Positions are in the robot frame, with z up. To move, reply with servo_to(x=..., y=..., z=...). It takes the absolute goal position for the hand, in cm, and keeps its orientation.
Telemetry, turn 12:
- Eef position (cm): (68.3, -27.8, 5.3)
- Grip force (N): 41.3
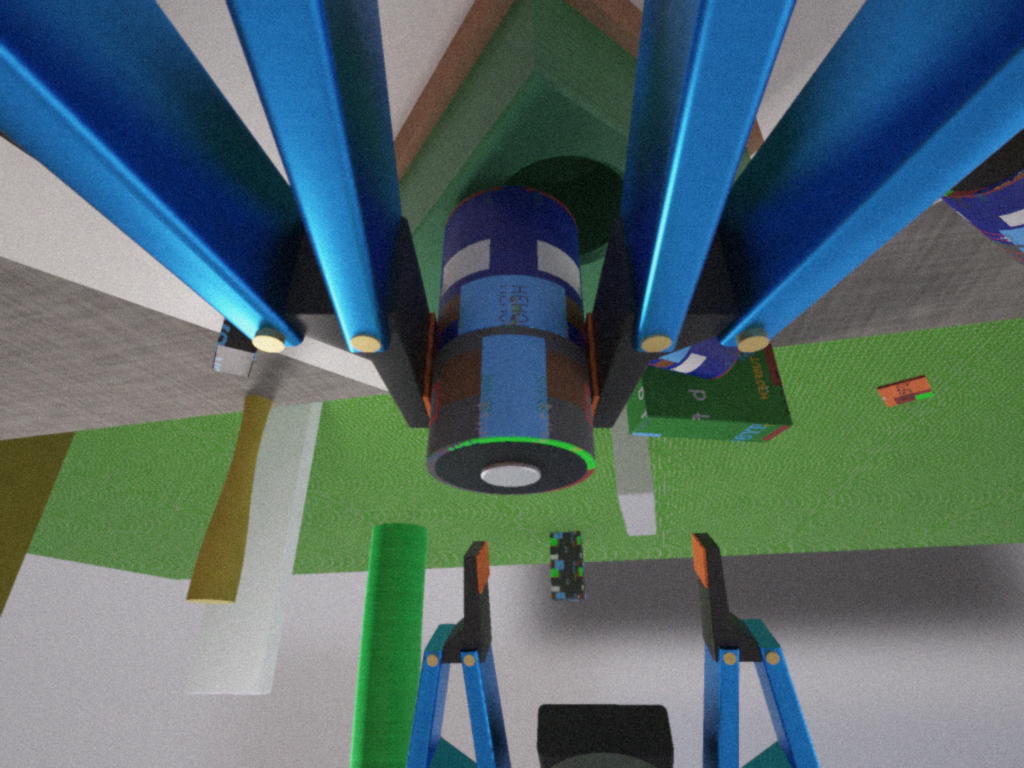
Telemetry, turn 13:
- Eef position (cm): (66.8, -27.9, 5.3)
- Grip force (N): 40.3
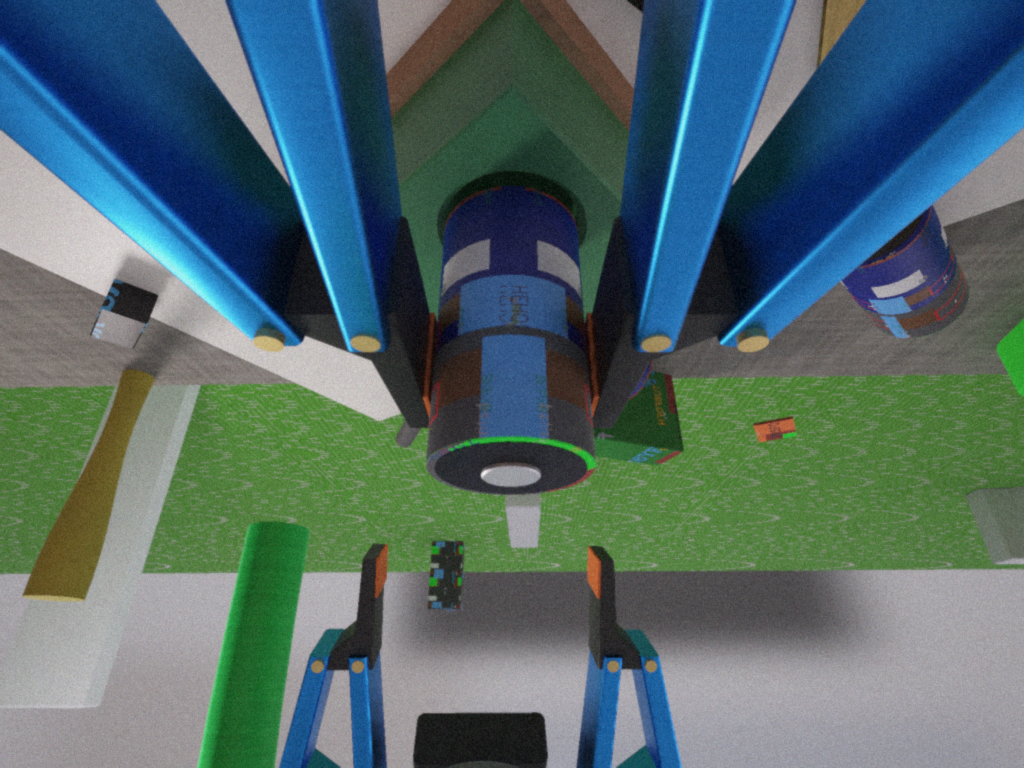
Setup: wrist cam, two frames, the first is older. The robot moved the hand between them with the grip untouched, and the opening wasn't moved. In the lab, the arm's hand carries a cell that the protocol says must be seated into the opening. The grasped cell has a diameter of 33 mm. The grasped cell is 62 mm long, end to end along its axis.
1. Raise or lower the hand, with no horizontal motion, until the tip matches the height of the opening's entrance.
servo_to(x=66.8, y=-27.9, z=5.1)
